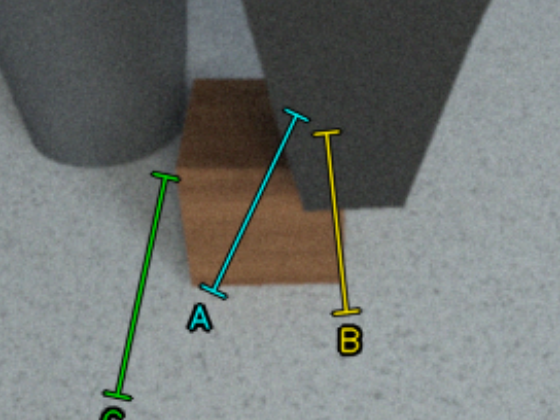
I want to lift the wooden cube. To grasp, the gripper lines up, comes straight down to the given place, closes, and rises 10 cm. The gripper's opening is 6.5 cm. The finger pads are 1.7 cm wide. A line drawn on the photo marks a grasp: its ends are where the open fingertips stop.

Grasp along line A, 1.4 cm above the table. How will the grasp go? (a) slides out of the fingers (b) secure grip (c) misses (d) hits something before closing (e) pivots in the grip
b
